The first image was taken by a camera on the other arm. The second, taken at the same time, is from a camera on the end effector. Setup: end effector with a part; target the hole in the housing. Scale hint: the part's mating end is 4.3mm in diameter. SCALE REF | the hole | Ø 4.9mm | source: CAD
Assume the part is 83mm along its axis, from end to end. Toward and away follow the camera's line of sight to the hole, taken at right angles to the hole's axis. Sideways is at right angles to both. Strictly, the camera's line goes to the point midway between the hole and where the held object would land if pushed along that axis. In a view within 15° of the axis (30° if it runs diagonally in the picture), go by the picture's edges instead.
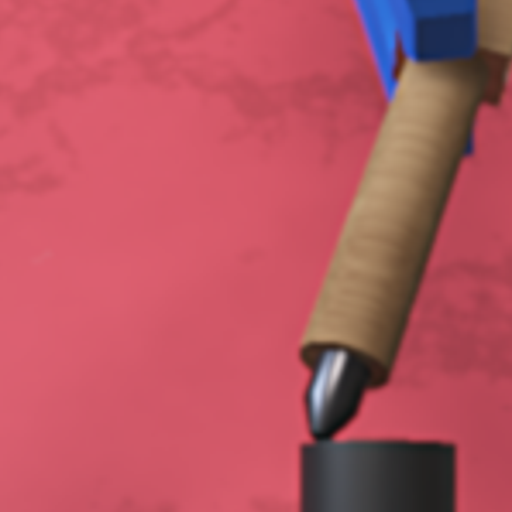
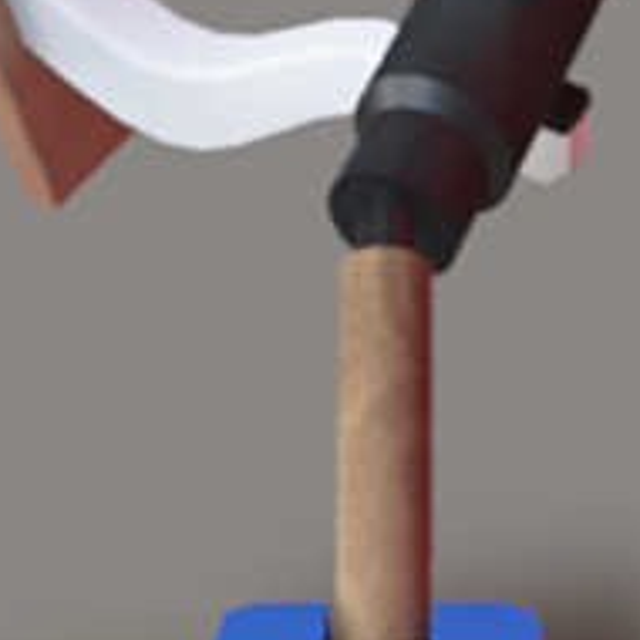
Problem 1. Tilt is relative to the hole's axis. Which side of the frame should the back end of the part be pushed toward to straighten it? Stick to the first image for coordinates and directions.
Left
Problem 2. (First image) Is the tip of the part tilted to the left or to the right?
The tip is tilted to the left.
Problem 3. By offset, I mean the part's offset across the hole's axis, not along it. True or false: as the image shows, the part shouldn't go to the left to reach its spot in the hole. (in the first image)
True
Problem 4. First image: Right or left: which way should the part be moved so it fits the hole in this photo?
right
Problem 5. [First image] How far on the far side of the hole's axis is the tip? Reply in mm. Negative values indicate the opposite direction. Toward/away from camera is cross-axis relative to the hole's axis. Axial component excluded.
+0.3
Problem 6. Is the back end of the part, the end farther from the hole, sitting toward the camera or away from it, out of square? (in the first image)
Away from it
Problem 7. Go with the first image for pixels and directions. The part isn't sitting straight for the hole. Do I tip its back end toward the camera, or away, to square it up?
Toward
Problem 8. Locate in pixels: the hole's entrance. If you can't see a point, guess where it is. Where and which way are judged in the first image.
(377, 444)
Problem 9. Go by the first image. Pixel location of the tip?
(319, 437)
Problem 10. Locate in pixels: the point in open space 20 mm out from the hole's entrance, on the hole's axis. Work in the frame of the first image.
(377, 174)
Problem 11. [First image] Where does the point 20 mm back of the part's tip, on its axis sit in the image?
(396, 216)
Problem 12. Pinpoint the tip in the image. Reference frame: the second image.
(387, 194)
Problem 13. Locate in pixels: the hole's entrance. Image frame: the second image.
(392, 226)
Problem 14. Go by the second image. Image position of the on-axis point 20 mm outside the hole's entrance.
(289, 422)
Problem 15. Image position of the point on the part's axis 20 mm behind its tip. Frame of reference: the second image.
(385, 444)
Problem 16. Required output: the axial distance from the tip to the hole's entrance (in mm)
0.5
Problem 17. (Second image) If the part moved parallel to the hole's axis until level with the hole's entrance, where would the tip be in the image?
(390, 189)
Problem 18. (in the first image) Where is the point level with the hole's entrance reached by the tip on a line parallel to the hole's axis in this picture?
(319, 444)
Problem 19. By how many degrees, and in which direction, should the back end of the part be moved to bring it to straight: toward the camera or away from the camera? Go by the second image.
7°, toward the camera
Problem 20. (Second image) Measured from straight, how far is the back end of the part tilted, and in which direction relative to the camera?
7°, away from the camera
